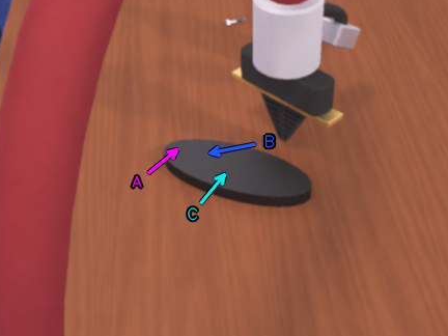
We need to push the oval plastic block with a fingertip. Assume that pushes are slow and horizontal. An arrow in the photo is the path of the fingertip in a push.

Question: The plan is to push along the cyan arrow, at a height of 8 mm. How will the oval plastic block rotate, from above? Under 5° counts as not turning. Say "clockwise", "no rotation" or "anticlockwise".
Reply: clockwise
